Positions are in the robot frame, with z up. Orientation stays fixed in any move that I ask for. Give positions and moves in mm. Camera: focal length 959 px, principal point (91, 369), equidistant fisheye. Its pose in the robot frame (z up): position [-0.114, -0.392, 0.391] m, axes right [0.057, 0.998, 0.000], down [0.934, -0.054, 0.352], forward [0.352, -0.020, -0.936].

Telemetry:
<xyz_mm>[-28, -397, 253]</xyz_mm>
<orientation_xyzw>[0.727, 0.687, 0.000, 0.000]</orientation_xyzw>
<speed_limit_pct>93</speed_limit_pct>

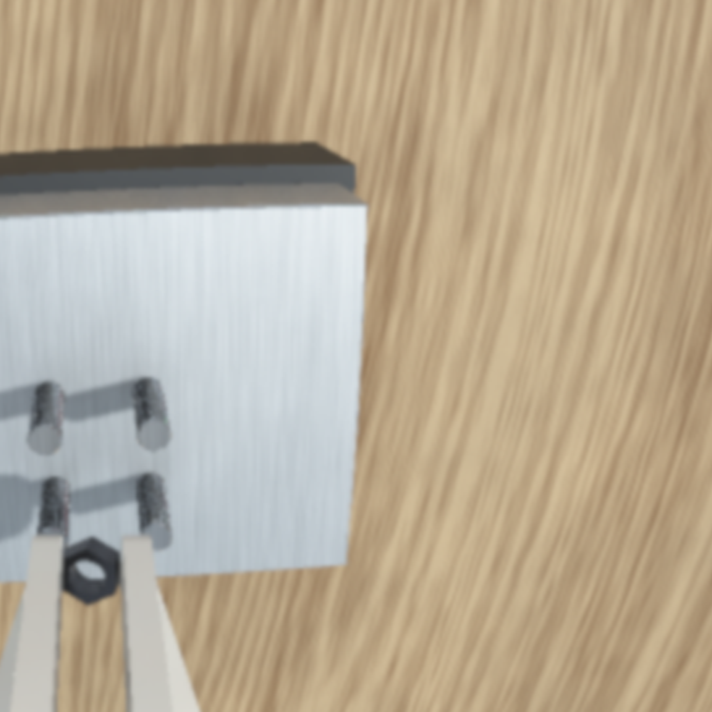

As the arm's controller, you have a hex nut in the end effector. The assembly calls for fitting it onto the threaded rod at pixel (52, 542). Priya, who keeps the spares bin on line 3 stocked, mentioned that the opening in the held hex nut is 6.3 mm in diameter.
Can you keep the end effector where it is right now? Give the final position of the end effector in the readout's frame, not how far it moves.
[-28, -397, 253]
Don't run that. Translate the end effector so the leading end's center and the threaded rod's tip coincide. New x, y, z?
[-28, -404, 245]
